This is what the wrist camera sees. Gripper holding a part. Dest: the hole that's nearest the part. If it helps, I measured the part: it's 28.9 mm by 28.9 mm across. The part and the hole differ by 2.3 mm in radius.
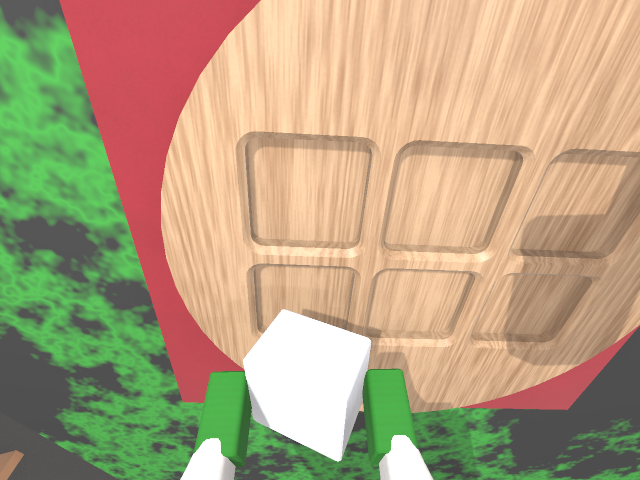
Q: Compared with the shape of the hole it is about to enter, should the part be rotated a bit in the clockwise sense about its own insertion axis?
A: Yes

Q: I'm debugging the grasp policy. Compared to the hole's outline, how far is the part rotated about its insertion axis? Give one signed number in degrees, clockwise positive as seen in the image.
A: -3°

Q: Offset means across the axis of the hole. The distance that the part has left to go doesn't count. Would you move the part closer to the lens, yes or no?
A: Yes

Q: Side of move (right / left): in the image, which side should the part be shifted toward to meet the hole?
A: Left

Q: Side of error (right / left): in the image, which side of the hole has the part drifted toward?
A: Right

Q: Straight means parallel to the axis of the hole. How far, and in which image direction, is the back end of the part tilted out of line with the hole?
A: 25° to the left

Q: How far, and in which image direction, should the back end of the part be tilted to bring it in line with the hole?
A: 25° to the right
